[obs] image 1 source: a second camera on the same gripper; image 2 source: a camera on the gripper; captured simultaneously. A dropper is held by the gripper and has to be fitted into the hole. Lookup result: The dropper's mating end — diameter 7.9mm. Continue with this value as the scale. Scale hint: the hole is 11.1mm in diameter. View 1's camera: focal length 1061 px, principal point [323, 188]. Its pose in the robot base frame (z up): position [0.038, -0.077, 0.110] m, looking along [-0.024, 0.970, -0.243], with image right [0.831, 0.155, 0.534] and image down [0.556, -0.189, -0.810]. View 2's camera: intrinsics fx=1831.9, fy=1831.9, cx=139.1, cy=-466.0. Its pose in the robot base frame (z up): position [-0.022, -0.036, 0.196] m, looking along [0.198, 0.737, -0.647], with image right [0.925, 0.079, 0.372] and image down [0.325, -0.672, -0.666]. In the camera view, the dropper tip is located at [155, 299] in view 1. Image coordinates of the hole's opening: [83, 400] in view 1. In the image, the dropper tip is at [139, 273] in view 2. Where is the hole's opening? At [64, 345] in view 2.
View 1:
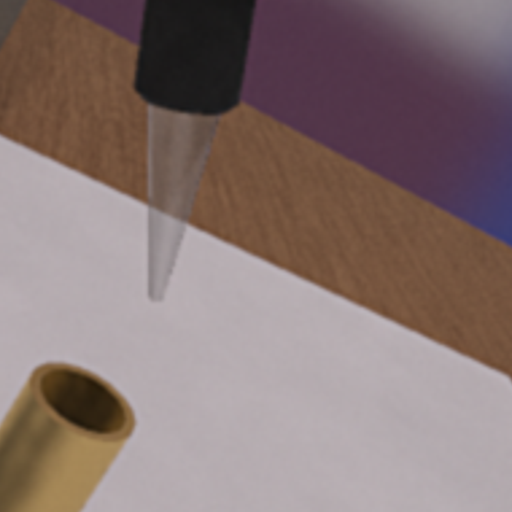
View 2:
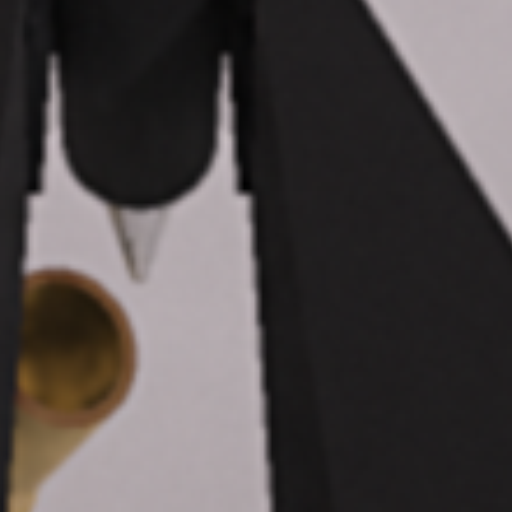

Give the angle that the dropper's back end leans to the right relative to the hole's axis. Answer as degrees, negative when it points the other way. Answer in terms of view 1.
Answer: -22

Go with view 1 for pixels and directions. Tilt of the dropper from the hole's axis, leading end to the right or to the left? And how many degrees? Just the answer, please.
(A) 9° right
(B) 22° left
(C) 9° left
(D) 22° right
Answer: D

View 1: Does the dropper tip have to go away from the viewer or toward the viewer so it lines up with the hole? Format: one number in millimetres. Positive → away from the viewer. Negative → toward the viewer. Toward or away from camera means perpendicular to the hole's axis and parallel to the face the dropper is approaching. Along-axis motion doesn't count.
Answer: 0

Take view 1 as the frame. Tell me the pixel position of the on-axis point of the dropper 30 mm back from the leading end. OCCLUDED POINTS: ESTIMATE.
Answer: [195, 37]

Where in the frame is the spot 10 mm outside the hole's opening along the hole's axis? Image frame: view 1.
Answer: [125, 333]

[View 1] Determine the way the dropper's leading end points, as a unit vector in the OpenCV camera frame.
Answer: [-0.18, 0.95, 0.26]

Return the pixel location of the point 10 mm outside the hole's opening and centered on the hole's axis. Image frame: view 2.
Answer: [106, 300]

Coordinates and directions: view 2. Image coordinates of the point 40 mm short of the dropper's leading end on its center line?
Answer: [139, 16]

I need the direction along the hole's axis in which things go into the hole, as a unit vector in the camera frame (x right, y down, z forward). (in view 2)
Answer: [-0.37, 0.67, 0.65]

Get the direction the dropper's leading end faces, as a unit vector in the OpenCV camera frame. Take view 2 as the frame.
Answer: [0.00, 0.71, 0.71]

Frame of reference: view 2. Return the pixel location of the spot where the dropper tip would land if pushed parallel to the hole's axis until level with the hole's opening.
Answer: [72, 345]

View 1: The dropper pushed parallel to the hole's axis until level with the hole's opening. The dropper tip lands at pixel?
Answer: [89, 403]
